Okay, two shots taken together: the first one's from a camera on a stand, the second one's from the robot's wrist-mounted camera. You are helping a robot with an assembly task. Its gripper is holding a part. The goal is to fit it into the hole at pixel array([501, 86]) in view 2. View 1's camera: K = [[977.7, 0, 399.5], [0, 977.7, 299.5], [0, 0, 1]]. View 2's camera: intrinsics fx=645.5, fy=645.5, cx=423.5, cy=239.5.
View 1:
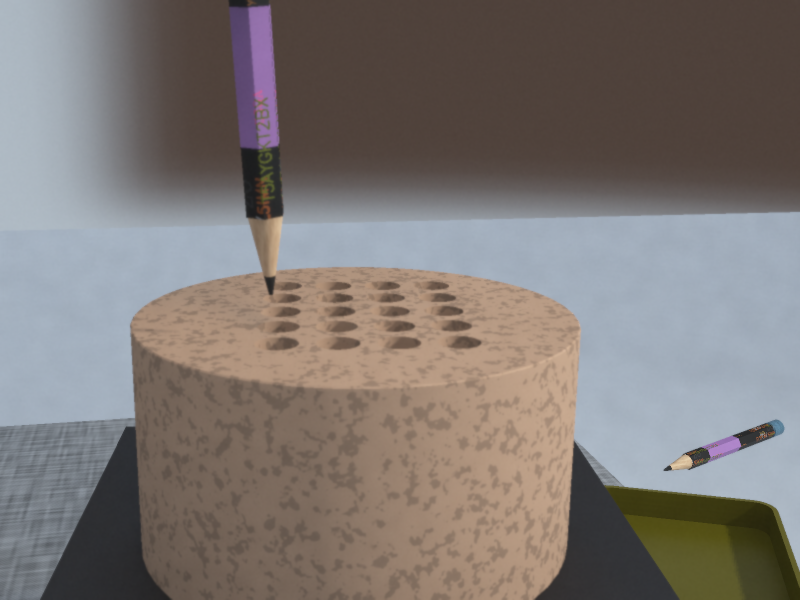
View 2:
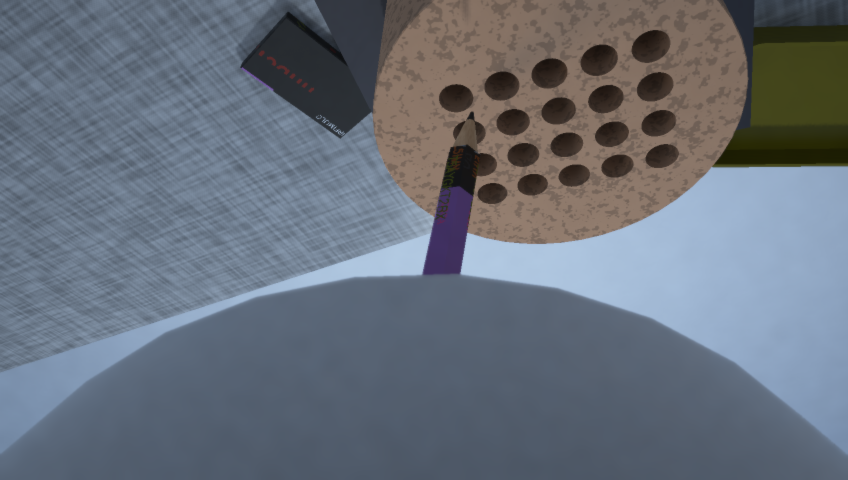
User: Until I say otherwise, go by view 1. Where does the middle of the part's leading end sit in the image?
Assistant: (271, 294)
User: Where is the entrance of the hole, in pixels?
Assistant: (278, 326)
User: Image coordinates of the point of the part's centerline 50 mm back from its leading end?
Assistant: (255, 88)
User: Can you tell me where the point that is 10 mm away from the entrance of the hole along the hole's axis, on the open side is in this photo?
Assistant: (278, 288)
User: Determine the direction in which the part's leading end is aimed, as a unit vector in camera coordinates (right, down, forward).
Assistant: [0.02, 0.93, 0.37]
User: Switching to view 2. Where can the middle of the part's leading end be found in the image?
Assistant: (472, 112)
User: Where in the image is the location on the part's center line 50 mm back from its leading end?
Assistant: (448, 234)
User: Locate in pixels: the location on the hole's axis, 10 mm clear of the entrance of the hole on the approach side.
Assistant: (503, 106)
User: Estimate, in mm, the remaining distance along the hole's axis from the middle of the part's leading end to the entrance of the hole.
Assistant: 11 mm
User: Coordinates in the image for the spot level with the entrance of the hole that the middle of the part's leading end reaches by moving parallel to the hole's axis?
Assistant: (471, 90)
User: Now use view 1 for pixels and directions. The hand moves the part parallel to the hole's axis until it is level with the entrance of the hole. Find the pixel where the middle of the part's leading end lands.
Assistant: (271, 337)
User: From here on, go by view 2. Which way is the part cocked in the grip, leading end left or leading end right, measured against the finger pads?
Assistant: right
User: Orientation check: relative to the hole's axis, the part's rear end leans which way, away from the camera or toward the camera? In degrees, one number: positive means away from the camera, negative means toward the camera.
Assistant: -1
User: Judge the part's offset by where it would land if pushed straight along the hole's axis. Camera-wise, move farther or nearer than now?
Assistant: Nearer
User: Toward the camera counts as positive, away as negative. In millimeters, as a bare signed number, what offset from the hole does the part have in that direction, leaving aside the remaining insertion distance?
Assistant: -1
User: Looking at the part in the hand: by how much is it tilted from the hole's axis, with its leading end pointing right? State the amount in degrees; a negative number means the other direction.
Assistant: 8
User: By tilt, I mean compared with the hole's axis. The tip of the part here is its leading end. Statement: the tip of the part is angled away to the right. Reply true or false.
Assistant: true
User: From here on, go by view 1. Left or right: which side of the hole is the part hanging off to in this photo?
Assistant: left
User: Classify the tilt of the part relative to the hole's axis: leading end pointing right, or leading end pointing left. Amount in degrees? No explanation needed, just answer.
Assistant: right, 3°
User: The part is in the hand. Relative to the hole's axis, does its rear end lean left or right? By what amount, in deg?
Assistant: left, 3°
